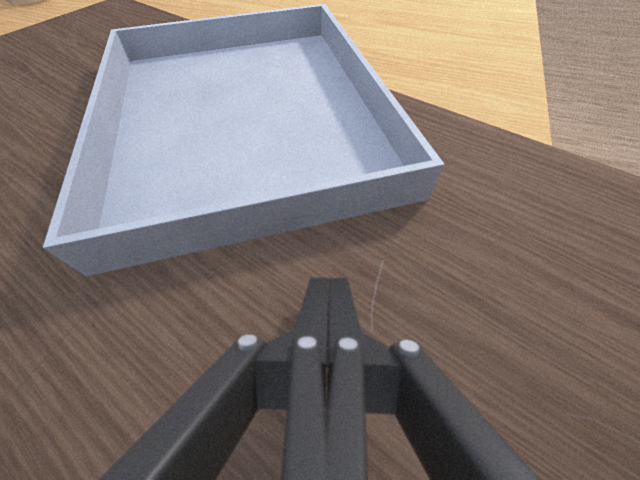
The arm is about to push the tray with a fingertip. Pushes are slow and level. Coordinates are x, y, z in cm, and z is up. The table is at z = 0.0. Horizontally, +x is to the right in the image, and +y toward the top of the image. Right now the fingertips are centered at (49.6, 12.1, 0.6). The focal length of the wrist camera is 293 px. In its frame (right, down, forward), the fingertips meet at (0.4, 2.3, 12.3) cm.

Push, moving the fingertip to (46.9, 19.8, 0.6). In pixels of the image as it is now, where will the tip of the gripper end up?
(279, 168)

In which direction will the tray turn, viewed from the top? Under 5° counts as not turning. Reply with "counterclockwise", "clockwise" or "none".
none

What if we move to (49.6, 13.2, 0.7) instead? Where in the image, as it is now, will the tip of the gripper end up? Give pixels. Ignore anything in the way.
(328, 270)

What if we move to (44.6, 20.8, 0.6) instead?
(240, 157)

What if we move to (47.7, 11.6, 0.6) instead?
(282, 306)

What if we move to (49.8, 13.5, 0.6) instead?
(333, 265)

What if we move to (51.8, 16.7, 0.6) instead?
(370, 209)

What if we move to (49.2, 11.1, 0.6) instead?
(320, 317)
